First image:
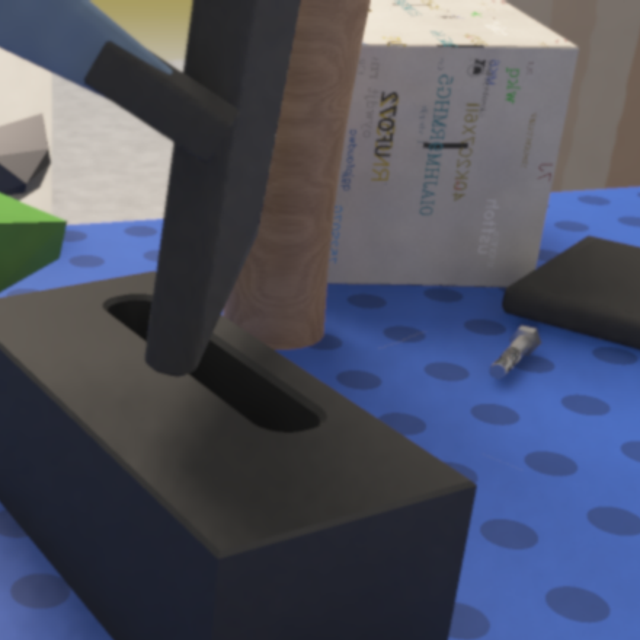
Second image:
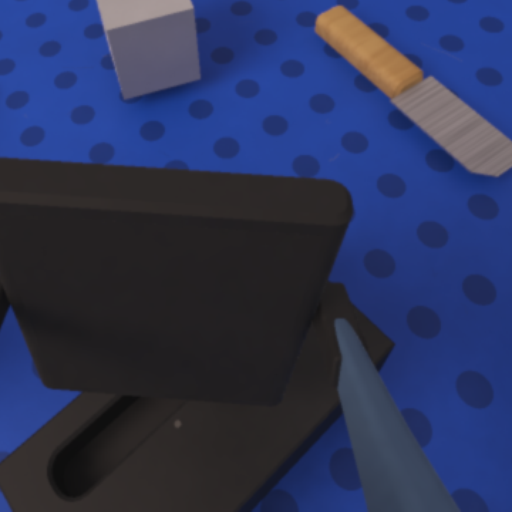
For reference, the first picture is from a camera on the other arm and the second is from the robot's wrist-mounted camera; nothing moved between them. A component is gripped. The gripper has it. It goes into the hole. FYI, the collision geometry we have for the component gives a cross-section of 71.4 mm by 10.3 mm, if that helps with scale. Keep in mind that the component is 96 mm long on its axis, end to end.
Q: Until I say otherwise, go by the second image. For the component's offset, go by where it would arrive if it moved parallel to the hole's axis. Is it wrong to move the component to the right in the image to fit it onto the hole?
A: Yes
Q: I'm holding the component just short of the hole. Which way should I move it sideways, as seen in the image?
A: Left.
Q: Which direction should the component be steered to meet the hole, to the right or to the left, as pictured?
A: It should be steered to the left.
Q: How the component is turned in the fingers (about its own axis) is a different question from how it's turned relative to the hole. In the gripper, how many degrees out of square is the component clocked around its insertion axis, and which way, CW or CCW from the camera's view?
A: 3° CW
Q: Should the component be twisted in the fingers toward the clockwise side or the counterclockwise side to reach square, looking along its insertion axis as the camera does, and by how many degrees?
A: the counterclockwise side, 3 degrees
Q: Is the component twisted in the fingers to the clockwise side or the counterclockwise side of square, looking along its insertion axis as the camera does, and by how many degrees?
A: the clockwise side, 3 degrees
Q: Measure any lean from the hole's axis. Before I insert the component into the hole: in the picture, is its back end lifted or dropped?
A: Lifted
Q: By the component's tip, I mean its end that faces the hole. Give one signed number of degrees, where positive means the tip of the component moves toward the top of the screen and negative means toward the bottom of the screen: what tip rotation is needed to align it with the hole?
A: 6
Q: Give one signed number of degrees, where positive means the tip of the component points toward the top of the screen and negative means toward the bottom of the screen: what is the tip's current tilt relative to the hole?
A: -6
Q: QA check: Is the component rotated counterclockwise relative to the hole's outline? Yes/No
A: No
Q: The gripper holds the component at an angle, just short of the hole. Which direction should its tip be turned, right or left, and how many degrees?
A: Right, 6 degrees
